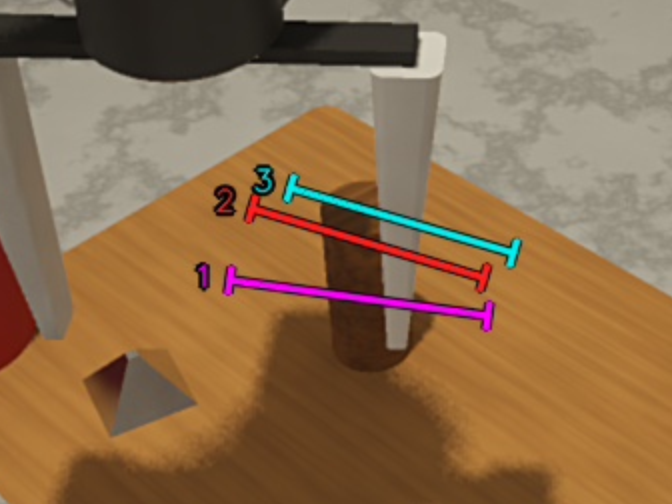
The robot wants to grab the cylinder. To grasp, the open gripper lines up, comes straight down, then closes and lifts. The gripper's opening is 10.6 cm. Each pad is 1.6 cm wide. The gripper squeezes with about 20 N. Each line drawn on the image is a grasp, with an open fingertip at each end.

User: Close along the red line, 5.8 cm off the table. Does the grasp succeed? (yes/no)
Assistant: yes
